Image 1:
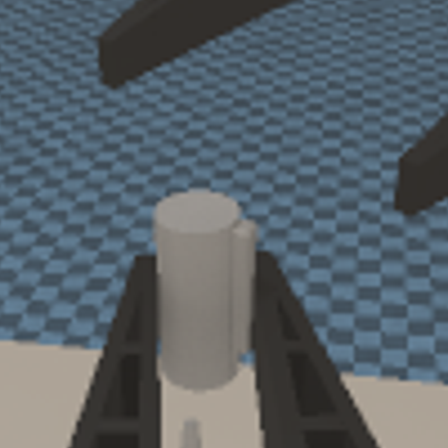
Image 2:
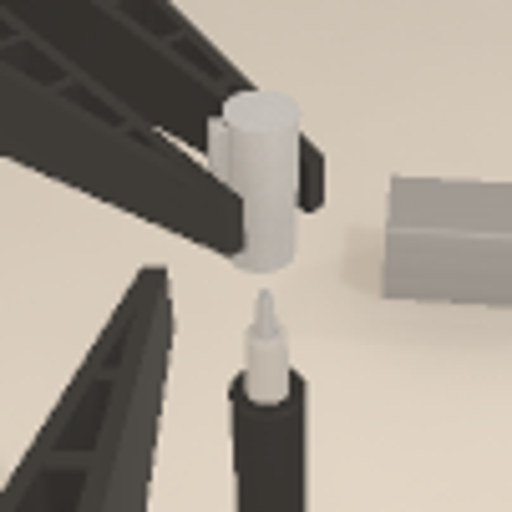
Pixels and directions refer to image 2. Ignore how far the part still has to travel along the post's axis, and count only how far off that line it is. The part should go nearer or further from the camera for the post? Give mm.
Further, 1.6 mm.

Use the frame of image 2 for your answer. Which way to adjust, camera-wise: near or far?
Far.
